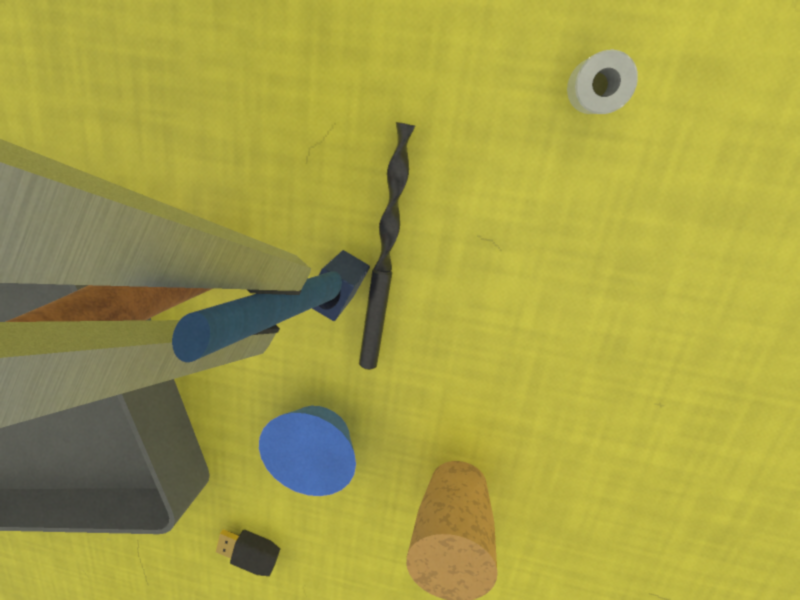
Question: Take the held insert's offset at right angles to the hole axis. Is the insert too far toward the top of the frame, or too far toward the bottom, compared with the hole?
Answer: Too far toward the top

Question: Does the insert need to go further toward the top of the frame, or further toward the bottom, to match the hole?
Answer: Further toward the bottom

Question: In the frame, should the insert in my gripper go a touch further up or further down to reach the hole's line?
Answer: down

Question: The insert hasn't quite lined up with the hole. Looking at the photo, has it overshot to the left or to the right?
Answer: It has overshot to the right.

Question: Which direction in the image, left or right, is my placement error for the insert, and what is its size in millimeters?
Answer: Right, 1.4 mm

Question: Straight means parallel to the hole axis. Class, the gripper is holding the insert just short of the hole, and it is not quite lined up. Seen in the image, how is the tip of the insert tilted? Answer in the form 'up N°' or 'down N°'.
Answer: down 11°

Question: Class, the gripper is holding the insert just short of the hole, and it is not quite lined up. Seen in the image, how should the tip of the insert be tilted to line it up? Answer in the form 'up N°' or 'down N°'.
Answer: up 11°

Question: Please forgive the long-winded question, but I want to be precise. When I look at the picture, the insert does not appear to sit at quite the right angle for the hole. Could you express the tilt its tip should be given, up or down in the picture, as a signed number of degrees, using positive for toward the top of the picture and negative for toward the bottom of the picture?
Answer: +11°

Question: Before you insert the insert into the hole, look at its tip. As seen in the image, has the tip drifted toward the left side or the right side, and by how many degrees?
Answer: The right side, 3 degrees
